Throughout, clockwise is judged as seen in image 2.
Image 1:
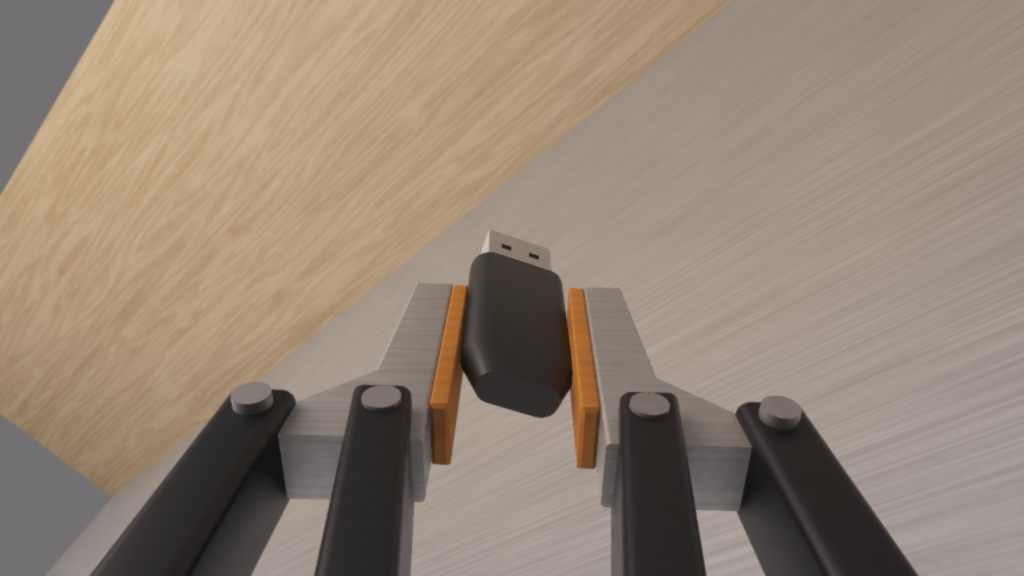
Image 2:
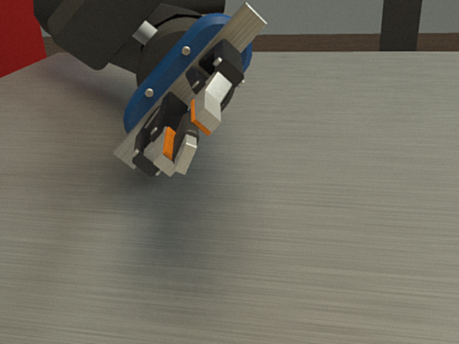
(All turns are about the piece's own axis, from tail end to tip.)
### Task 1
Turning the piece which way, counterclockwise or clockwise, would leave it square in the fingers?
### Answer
clockwise
